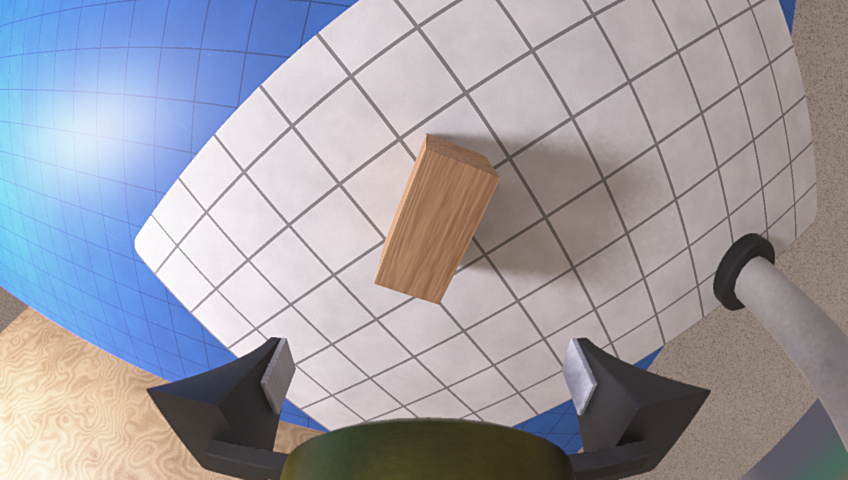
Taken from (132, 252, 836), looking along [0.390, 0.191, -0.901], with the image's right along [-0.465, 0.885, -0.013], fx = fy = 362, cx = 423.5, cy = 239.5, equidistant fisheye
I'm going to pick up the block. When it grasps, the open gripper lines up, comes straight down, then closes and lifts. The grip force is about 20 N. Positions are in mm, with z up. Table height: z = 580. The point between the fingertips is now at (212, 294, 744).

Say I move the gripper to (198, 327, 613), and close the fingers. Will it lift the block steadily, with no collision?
No.

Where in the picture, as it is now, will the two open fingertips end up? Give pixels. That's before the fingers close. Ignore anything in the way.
(405, 220) and (551, 221)

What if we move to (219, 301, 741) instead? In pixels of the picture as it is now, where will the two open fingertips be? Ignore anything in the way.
(306, 365) and (564, 364)

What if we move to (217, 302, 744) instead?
(306, 369) and (570, 367)

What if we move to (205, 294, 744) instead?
(296, 342) and (576, 341)

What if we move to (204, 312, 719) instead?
(354, 318) and (588, 314)

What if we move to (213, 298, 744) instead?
(300, 358) and (570, 358)

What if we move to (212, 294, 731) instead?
(301, 330) and (556, 331)

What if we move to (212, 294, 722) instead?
(307, 317) and (550, 317)

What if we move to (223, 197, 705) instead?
(146, 224) and (328, 221)
